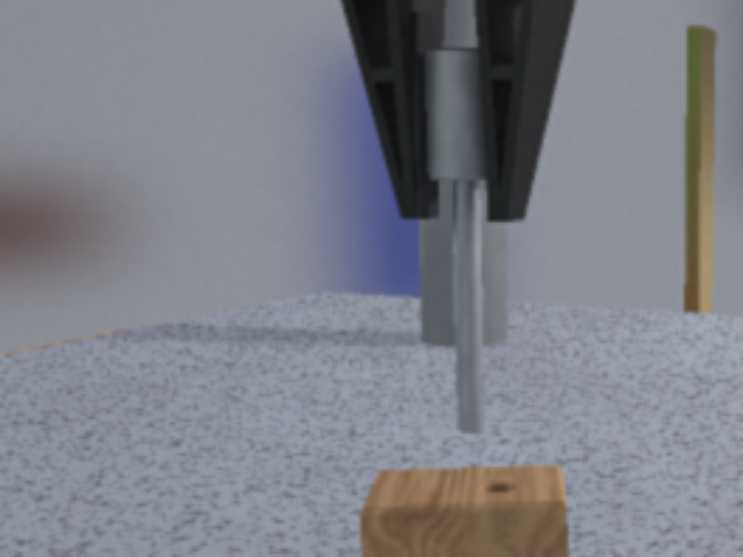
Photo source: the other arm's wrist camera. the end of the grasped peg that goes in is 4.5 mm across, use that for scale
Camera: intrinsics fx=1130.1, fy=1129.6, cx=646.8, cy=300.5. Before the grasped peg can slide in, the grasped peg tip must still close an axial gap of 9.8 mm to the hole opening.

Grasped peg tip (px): [470, 430]
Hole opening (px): [497, 487]
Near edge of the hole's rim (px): [497, 492]
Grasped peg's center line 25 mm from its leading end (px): [468, 284]
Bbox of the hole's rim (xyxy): [481, 482, 512, 492]
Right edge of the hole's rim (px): [513, 486]
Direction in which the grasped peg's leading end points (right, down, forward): [0.00, 0.99, 0.14]
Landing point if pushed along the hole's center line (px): [471, 487]
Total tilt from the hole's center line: 0°
